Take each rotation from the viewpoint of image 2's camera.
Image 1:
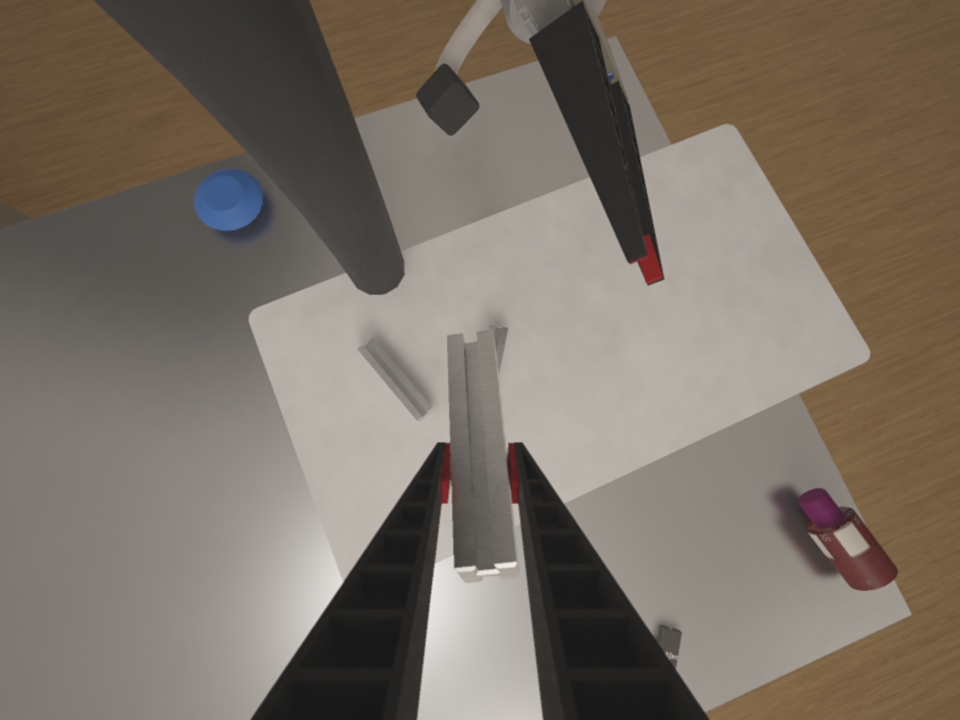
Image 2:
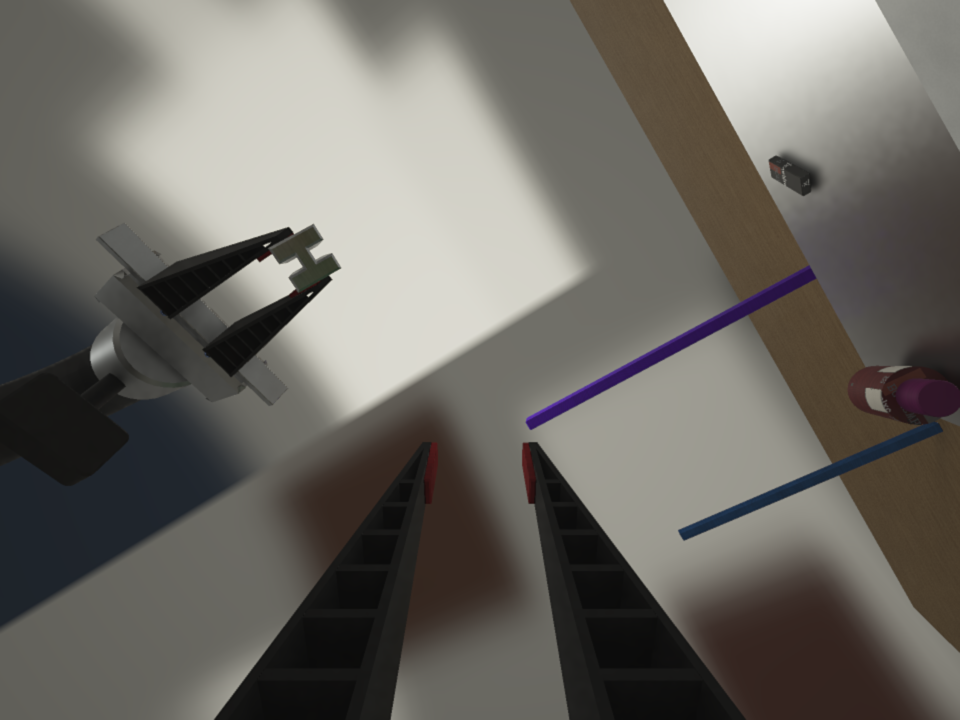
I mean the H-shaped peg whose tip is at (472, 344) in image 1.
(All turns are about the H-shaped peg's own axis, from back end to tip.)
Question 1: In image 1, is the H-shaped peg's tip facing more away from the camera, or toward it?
Away
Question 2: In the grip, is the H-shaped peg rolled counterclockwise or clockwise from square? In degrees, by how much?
Clockwise, 7°
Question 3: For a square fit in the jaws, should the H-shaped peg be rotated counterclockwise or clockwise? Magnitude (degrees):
Counterclockwise, 7°
